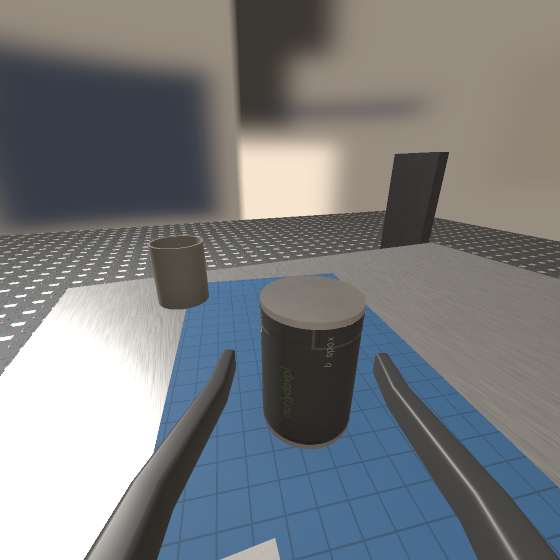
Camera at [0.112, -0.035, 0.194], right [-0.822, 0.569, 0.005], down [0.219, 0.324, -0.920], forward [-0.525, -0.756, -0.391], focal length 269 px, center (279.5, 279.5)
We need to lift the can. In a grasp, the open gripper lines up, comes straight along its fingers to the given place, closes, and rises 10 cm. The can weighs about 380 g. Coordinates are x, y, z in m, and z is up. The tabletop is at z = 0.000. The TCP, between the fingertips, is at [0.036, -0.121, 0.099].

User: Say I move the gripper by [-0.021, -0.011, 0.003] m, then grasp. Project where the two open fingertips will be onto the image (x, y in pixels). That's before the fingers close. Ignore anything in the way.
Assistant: [259, 332] and [381, 335]

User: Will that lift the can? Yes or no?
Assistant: No
